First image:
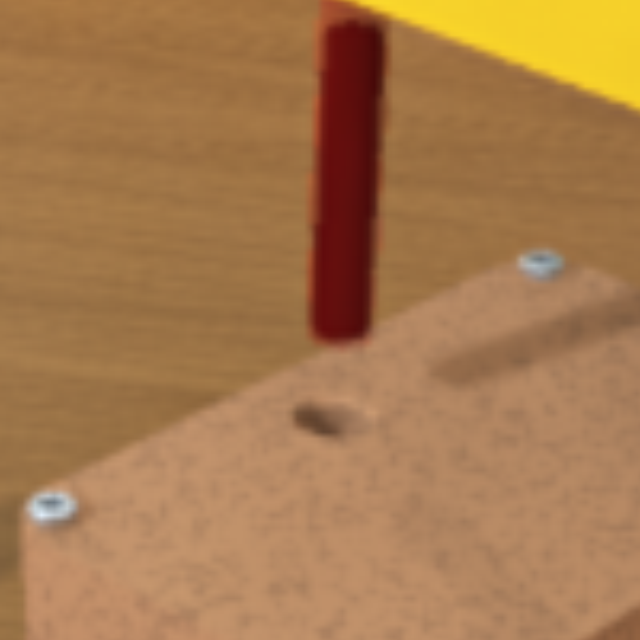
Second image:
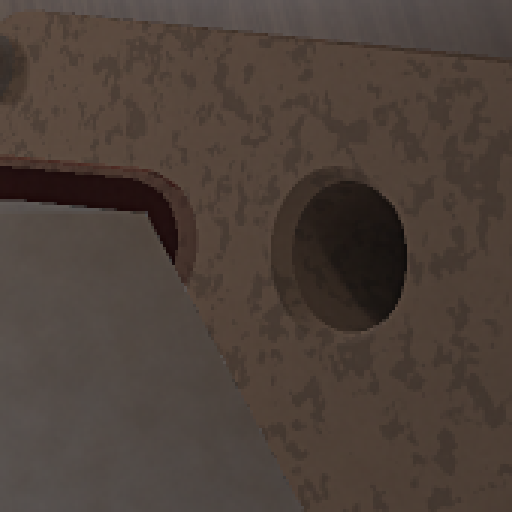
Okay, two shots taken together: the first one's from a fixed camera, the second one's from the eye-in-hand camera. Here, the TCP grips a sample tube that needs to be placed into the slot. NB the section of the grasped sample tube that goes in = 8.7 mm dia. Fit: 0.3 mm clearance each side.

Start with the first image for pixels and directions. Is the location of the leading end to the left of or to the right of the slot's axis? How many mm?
Right, 0.2 mm
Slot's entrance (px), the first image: (334, 416)
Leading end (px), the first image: (339, 336)
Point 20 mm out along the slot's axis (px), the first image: (341, 273)
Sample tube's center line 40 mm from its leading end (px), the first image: (354, 33)
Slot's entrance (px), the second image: (334, 254)
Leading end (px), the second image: (155, 240)
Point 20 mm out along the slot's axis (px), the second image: (16, 223)
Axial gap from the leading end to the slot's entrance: 11.4 mm
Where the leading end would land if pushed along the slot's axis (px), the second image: (335, 257)
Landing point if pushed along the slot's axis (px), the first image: (336, 416)
